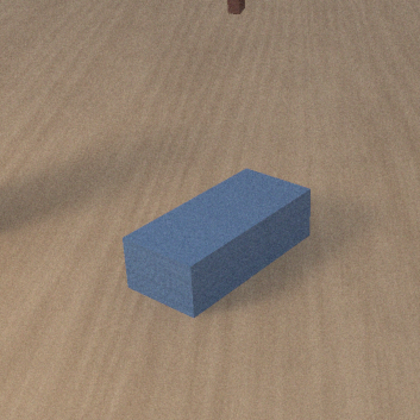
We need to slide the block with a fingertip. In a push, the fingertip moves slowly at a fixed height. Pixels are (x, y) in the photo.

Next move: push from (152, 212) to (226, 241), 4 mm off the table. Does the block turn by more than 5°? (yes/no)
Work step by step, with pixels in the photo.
In the photo, it goes mostly right.
The center of mass is at (222, 236). Projected to the push's height, it's at (223, 253).
The push's line passes above the center of mass.
Pushing right, above the center of mass, turns it clockwise.
Answer: yes
